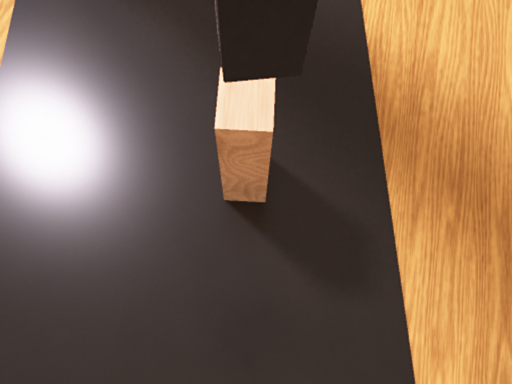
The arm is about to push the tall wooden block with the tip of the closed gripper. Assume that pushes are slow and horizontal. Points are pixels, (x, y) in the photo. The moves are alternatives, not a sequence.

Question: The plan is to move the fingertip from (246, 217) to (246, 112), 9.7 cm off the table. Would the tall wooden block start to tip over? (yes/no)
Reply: yes

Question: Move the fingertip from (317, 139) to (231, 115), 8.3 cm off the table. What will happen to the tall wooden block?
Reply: It starts to tip over.
